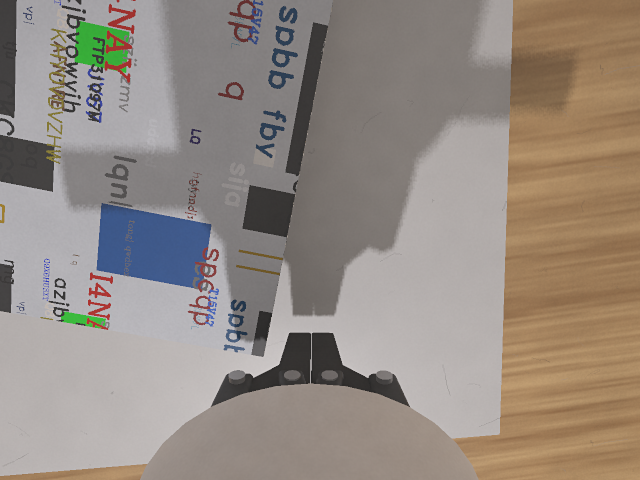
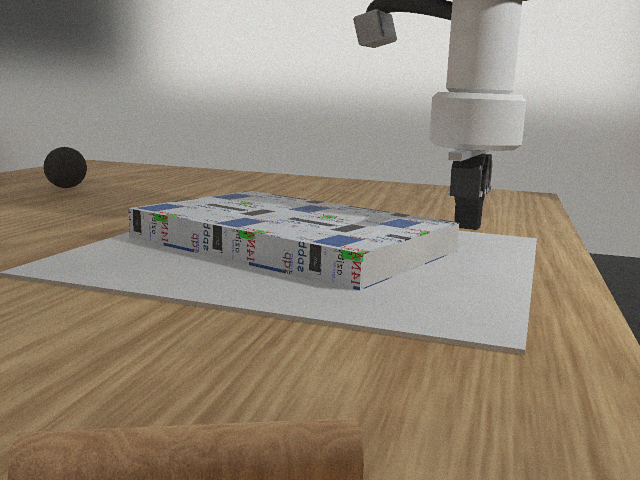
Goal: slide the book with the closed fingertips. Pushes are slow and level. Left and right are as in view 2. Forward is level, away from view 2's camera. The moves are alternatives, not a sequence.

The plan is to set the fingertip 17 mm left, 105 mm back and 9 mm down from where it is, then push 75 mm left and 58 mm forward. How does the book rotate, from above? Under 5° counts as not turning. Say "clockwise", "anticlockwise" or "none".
none

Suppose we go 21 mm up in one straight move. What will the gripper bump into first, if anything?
Nothing

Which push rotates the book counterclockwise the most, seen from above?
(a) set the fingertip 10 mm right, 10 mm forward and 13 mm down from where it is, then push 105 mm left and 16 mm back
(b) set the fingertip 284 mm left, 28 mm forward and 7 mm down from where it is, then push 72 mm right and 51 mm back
(b)

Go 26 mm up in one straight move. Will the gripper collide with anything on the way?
No

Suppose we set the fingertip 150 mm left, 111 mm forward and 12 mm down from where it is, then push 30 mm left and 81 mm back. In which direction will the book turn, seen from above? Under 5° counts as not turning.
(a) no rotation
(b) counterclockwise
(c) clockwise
b

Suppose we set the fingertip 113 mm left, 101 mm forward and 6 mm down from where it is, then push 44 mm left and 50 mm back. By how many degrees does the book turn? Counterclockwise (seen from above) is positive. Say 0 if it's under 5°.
15

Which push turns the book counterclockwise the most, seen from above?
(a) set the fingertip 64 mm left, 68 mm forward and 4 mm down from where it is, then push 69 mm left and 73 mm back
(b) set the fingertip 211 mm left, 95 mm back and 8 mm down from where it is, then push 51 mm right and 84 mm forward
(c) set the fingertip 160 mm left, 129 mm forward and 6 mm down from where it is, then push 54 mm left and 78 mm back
(c)
